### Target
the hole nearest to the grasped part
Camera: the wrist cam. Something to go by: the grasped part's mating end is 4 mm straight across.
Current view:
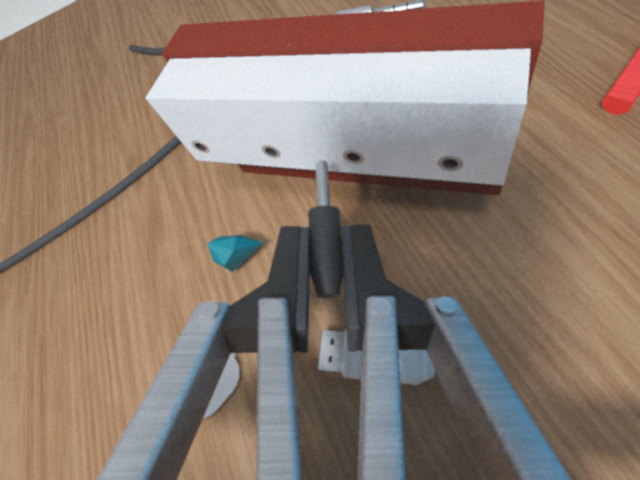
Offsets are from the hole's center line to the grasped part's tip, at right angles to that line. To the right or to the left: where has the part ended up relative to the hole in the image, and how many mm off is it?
To the left, 9.6 mm

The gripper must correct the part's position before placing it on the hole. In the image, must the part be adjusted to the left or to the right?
To the right

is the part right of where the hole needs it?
no

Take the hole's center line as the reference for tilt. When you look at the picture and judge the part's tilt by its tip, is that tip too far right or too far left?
The tip is too far left.

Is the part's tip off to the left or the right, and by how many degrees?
The left, 19°

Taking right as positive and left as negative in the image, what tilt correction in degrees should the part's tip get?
19°

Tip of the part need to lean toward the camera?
No

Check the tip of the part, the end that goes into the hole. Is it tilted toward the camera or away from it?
Toward the camera
